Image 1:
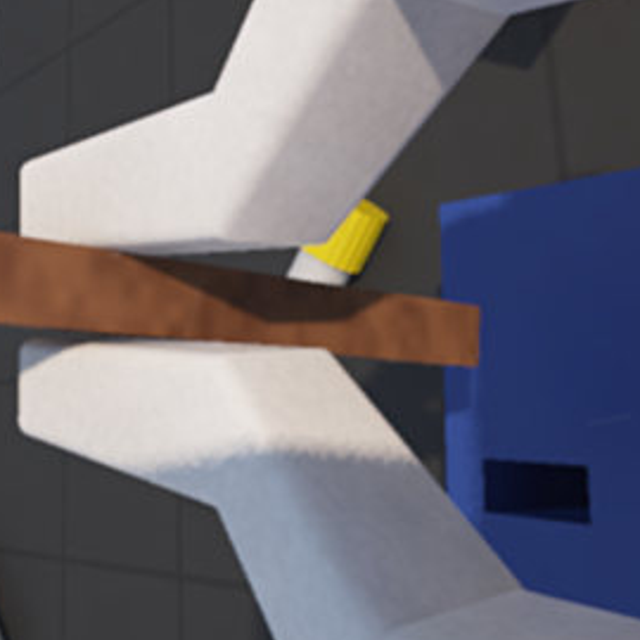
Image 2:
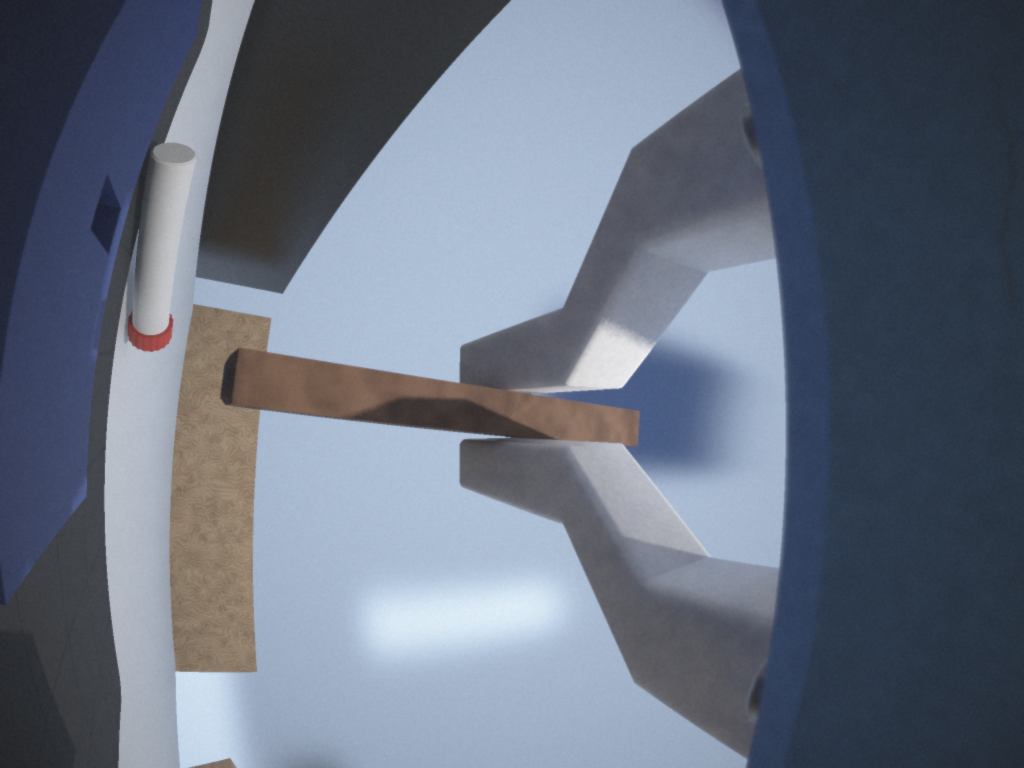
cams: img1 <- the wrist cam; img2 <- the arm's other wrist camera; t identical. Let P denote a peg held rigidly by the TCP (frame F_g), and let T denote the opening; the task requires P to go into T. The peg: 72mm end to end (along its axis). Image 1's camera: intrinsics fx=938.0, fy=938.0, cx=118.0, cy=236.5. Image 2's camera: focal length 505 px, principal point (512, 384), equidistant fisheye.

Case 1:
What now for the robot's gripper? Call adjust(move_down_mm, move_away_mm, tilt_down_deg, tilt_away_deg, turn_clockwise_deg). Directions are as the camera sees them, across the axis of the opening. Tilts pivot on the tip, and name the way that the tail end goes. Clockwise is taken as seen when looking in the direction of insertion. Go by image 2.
adjust(-17.9, 2.7, 0, 0, -4)
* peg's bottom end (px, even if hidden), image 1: (430, 335)
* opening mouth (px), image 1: (533, 490)
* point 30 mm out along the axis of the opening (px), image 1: (378, 494)
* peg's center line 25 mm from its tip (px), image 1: (277, 316)
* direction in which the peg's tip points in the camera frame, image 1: [0.82, 0.13, 0.56]
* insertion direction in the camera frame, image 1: [0.82, 0.13, 0.56]
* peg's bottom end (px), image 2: (224, 378)
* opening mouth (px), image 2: (107, 217)
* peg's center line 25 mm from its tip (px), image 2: (394, 401)
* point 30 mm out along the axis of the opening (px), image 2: (310, 259)
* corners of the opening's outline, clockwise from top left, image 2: (107, 173), (121, 208), (108, 255), (90, 229)
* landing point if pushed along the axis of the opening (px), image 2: (77, 355)
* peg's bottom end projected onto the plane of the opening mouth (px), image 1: (531, 347)
